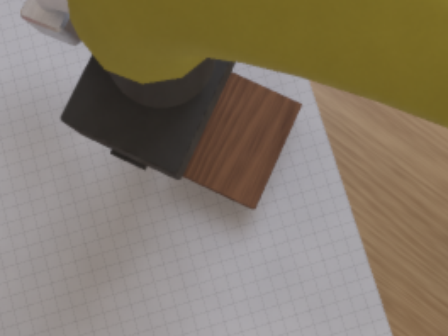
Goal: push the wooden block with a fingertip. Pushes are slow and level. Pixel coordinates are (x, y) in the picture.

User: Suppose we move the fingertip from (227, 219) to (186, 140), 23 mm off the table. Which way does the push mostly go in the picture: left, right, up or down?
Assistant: up

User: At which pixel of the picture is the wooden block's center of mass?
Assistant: (238, 140)

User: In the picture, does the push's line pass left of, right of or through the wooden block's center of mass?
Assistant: Left of it

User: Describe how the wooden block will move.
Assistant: It slides, and turns clockwise by about 30° (seen from above).
